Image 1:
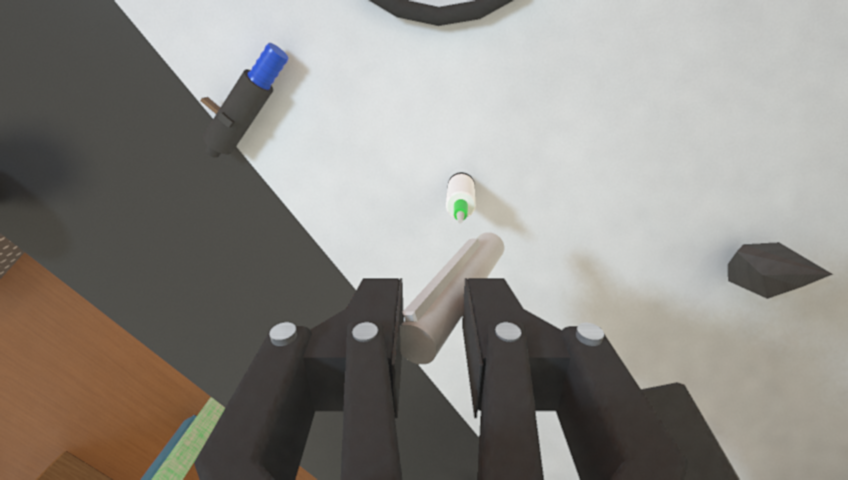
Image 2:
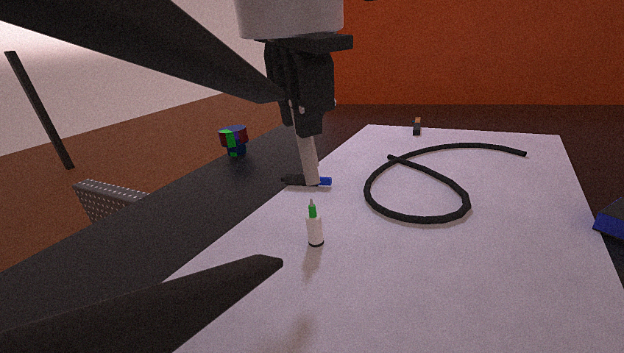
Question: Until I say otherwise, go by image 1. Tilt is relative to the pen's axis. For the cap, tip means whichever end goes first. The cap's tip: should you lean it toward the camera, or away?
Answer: toward
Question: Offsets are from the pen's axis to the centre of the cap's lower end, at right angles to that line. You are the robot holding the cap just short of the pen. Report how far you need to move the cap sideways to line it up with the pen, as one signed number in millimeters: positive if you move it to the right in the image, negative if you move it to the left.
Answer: -9.8 mm
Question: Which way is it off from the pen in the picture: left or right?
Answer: Right
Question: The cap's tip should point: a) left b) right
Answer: a
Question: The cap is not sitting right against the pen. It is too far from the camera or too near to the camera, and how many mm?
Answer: Too far from the camera, by 1.9 mm.
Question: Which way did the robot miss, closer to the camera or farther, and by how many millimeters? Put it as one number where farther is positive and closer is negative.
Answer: +1.9 mm
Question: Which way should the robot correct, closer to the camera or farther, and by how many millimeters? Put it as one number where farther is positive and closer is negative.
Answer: -1.9 mm
